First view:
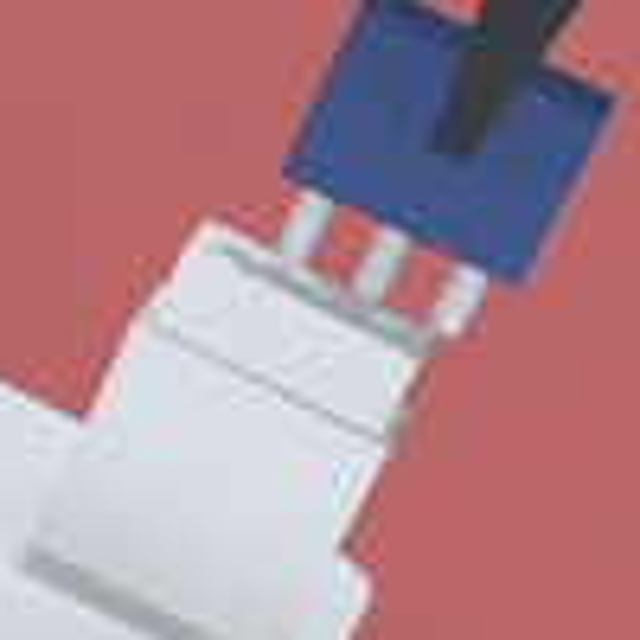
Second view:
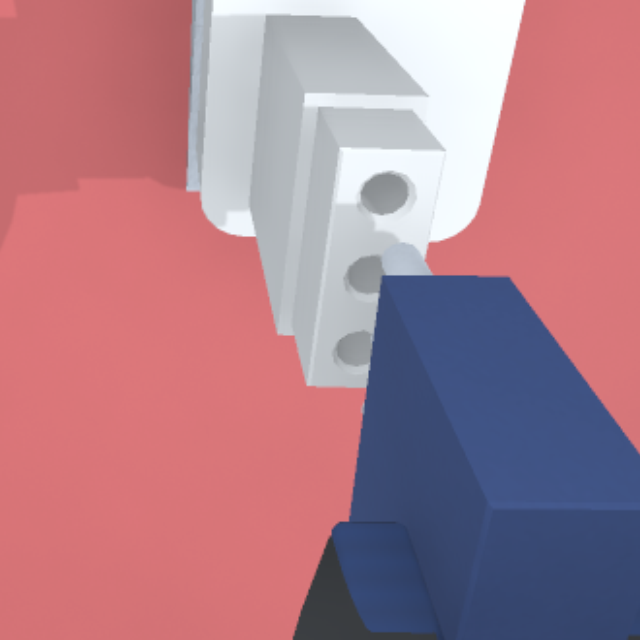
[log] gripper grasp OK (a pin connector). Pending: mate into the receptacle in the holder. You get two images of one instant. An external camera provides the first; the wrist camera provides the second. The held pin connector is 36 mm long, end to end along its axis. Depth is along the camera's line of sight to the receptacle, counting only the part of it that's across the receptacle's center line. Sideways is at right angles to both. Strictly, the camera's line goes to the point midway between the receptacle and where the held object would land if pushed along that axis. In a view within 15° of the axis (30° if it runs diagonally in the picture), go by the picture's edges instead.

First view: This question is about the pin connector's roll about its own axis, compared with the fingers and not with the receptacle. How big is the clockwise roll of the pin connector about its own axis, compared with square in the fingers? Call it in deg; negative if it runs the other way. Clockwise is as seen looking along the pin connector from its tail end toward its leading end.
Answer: 0
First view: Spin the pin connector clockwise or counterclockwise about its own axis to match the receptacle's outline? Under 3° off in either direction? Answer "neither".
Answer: neither
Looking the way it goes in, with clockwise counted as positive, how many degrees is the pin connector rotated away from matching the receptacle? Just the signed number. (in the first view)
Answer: -2
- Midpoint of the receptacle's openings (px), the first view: (311, 288)
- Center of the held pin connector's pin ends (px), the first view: (367, 290)
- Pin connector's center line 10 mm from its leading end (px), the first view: (399, 226)
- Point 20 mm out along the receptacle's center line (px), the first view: (376, 159)
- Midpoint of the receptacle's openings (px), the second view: (372, 278)
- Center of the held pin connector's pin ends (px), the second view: (389, 337)
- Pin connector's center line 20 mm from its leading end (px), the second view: (451, 481)
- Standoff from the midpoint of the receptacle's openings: 2.5 mm
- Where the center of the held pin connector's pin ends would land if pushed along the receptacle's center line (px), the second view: (383, 323)
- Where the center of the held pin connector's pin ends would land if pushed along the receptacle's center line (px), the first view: (359, 305)
